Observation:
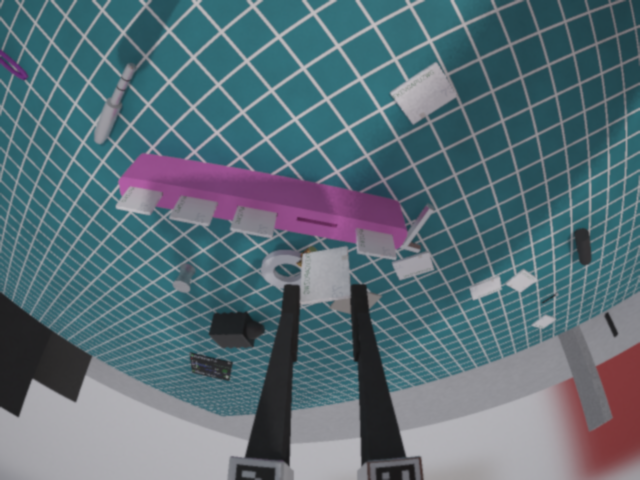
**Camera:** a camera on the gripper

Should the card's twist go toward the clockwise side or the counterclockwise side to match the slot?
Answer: clockwise

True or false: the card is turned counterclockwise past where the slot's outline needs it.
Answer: True

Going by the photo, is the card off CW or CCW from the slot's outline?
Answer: It's off 27.4° CCW.

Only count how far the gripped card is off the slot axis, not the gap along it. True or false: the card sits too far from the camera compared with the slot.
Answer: False

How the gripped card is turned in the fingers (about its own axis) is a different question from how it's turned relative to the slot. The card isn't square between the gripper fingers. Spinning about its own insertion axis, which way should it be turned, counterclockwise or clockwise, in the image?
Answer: clockwise

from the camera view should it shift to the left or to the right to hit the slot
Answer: to the left
